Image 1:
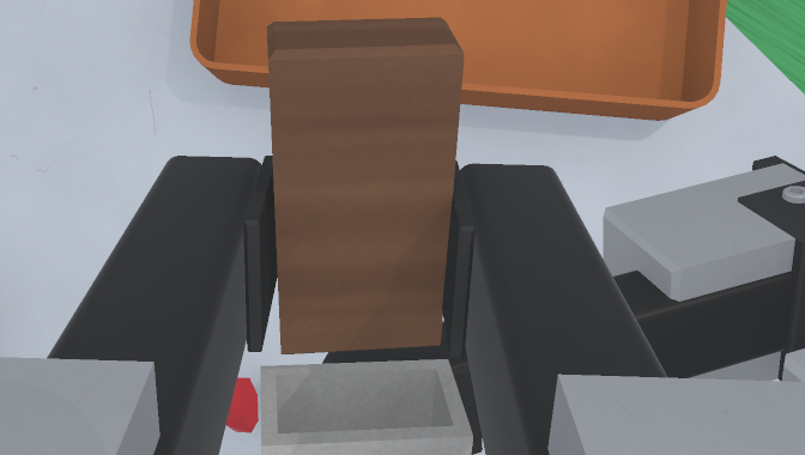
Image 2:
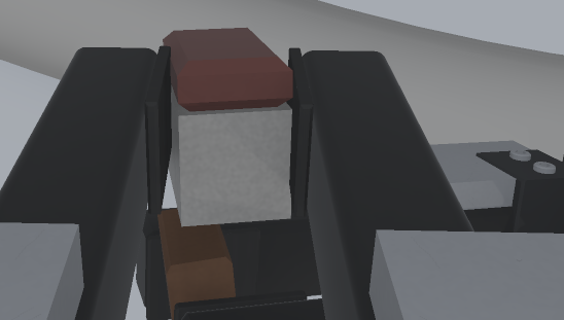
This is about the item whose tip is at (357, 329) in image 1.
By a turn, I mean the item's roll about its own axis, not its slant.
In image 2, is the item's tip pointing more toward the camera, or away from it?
toward
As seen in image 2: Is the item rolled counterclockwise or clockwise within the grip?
clockwise
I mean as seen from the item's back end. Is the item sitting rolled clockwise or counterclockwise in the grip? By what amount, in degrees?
counterclockwise, 7 degrees
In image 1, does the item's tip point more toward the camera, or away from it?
away
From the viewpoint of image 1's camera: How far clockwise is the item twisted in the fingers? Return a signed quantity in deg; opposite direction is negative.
-7
